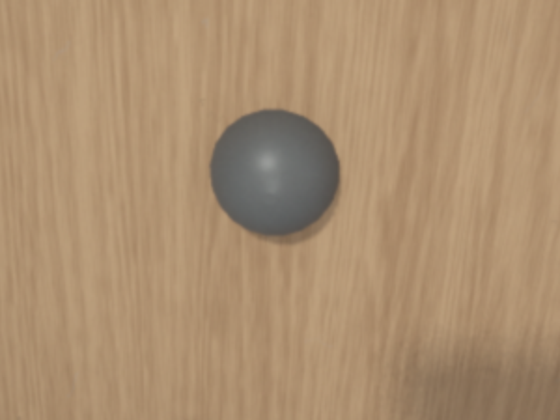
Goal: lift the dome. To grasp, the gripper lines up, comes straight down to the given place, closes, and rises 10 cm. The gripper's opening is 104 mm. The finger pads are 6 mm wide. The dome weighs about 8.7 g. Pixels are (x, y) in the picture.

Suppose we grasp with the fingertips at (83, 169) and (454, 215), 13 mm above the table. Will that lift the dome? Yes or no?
No
